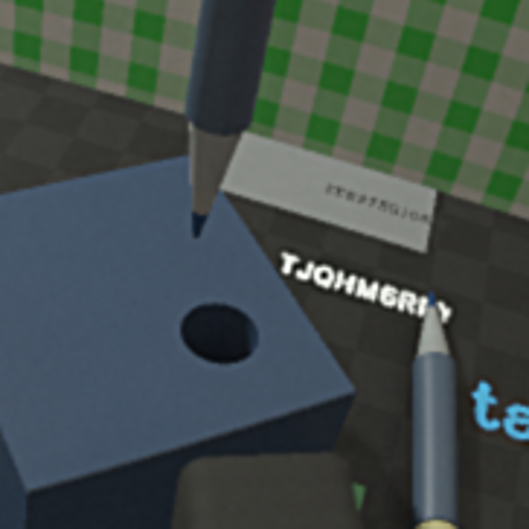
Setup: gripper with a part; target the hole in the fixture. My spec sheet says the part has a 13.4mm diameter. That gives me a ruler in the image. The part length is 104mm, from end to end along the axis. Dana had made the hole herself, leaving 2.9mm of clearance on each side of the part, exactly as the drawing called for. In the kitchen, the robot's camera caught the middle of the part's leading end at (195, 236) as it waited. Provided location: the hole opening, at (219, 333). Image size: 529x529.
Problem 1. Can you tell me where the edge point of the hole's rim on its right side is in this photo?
(258, 341)

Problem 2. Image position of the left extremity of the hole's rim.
(180, 324)

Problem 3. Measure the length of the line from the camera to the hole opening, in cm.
26.4 cm

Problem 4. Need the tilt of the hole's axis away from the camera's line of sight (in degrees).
42°

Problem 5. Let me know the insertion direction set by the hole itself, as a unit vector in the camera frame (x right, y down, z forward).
[-0.05, 0.71, 0.71]

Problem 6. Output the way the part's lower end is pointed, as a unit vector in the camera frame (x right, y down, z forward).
[-0.05, 0.73, 0.68]

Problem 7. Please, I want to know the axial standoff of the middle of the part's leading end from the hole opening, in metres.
0.0352 m

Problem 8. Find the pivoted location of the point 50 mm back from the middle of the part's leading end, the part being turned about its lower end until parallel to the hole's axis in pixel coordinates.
(233, 41)

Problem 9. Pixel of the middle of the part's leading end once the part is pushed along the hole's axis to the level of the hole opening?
(174, 343)

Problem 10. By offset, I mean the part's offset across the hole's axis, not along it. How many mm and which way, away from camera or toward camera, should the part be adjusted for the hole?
6.4 mm away from the camera.

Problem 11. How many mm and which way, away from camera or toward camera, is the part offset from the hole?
6.4 mm toward the camera.

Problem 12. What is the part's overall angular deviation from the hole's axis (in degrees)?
2°
